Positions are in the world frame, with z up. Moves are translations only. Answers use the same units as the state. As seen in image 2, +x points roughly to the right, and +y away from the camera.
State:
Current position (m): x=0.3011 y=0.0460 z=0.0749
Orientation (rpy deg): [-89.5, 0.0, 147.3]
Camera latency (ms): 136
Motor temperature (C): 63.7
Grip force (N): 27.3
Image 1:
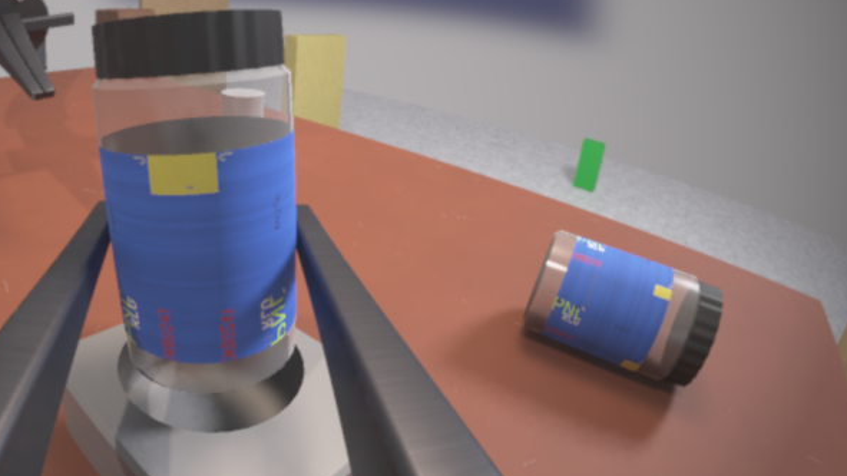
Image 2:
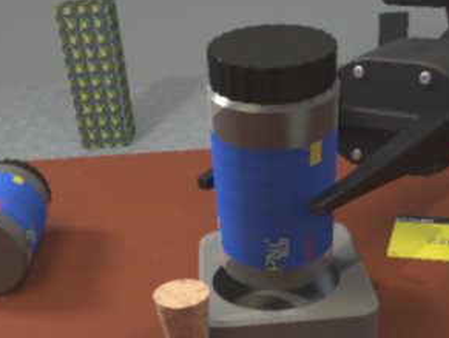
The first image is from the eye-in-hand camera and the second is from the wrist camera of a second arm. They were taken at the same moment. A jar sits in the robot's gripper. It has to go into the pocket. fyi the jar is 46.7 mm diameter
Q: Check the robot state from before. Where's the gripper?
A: x=0.3011 y=0.0460 z=0.0749
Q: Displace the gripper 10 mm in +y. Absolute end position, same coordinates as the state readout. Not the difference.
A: x=0.3011 y=0.0560 z=0.0749
